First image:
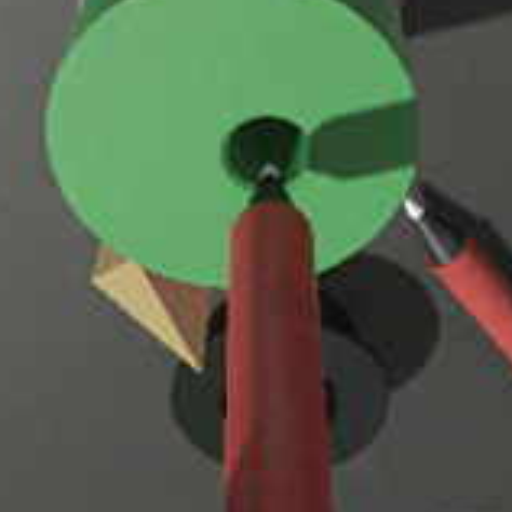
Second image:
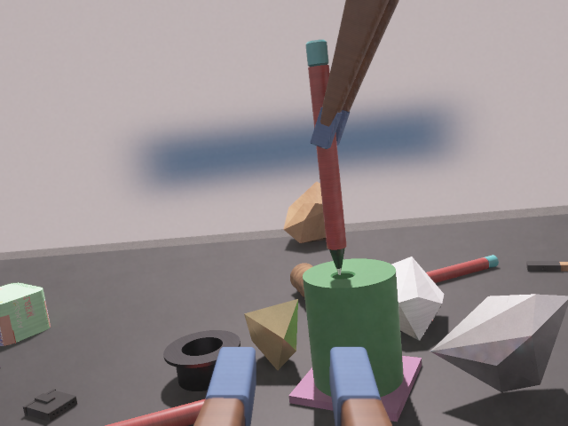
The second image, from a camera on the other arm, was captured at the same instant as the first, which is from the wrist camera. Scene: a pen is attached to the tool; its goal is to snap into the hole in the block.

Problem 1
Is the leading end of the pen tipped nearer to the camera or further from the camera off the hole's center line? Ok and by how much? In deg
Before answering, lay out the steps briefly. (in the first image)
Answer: If it were straight, the pen would be seen about 33° from end-on
It's seen about 33° from end-on
Its back end leans 33 - 33 = 0°
Answer: 0 degrees

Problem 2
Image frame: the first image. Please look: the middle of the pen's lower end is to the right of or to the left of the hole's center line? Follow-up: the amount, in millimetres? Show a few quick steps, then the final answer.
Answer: Leading end at (269, 167), hole at (268, 155)
Gap along the axis ≈ 0.2 mm
Pushed straight in, it lands at (269, 166)
Its miss has a component of 1.0 px to the right
Scale that way ≈ 7.7 px/mm
Offset = 1.0 / 7.7 = 0.1 mm
Answer: right, 0.1 mm

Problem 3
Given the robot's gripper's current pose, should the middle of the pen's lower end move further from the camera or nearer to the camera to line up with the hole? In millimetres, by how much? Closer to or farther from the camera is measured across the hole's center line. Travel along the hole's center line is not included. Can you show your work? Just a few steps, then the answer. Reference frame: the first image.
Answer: The first image: leading end at (269, 167), hole at (268, 155)
The second image: leading end at (339, 274), hole at (342, 275)
Let g be the gap along the axis, d the offset away from the first image's camera, and s the offset to the right in the first image
s ≈ 0.1 mm
In the first image it looks 1.5 mm out along the axis: 0.54 g + 0.84 d = 1.5
In the second image it looks 0.3 mm out along the axis: 0.95 g + 0.09 d - 0.3 s = 0.3
Solving: g = 0.2 mm, d = 1.7 mm
Answer: nearer, 1.7 mm
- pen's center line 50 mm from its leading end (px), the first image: (277, 448)
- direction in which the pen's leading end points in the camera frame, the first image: [-0.01, -0.60, 0.80]
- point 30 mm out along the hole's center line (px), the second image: (337, 218)
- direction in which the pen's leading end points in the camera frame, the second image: [0.12, 0.97, 0.20]
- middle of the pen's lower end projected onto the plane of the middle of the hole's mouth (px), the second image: (339, 275)
